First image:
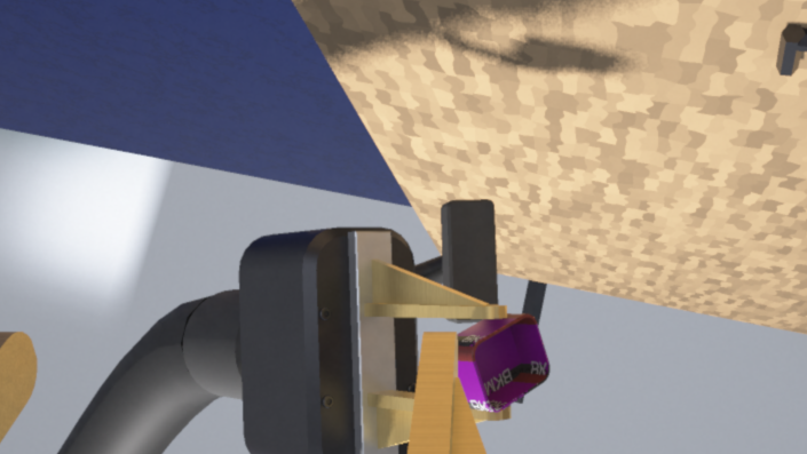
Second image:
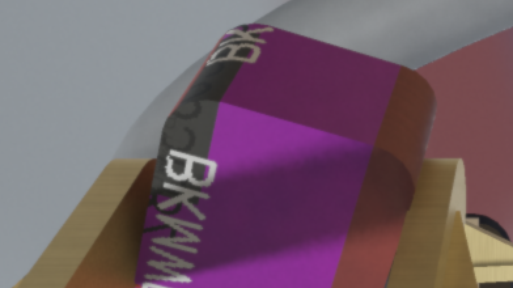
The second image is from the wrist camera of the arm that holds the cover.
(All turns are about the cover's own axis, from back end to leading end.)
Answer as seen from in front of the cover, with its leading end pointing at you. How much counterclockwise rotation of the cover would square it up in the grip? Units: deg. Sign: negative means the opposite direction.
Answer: -20
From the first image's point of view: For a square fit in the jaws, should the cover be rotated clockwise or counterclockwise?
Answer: clockwise
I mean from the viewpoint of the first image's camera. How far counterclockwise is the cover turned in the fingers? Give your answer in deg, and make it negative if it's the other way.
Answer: +20
